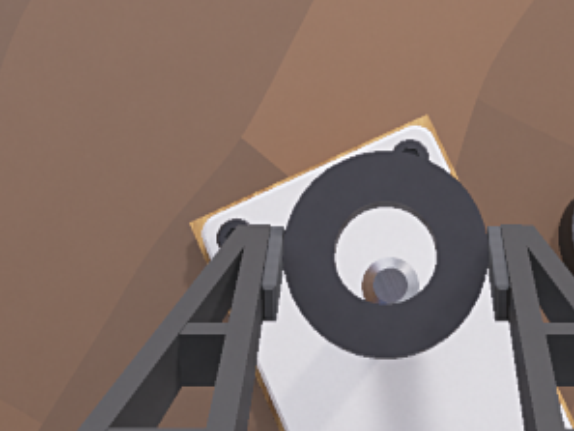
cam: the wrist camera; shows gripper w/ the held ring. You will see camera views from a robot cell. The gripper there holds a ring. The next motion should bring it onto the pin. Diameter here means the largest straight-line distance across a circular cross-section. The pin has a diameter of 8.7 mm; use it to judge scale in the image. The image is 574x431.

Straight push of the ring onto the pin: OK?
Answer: Yes. It's lined up and straight, so push it straight on.
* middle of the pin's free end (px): (390, 285)
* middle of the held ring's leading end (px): (385, 257)
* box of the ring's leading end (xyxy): [285, 158, 485, 359]
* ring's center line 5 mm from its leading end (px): (385, 252)
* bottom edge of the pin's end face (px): (390, 302)
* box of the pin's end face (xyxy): [373, 267, 407, 302]
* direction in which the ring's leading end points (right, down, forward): [0.01, 0.25, 0.97]
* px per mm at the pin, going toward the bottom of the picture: 6.8

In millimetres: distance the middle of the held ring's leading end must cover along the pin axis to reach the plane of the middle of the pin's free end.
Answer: Unclear when looking along the axis: probably 37 to 63 mm. A side view would help.
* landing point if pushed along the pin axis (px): (385, 287)
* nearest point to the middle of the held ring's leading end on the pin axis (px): (391, 254)
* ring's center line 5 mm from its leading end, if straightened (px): (385, 253)
